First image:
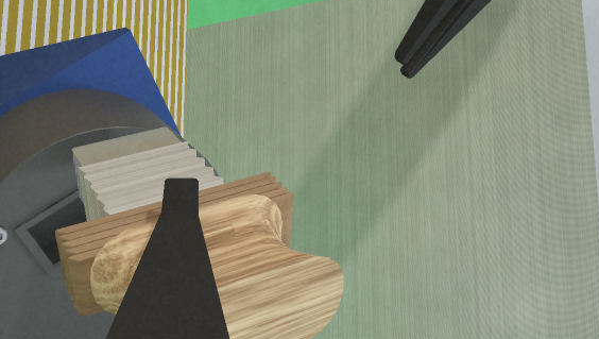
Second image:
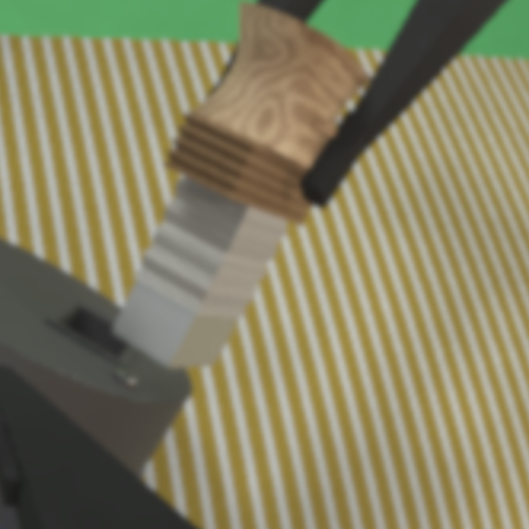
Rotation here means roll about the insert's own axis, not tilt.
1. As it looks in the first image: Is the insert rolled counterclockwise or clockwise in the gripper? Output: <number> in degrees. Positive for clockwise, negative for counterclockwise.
-2.0

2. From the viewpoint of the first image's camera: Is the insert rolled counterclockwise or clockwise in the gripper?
counterclockwise
